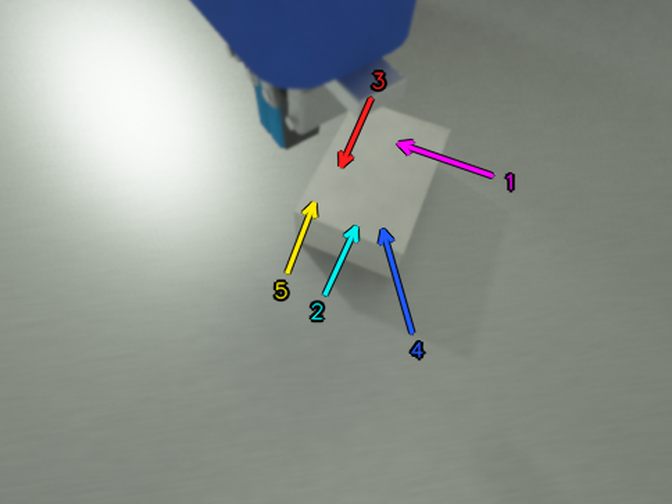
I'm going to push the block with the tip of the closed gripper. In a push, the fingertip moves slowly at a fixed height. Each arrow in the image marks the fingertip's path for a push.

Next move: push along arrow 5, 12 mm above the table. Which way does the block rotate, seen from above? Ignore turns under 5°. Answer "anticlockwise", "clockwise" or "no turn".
clockwise
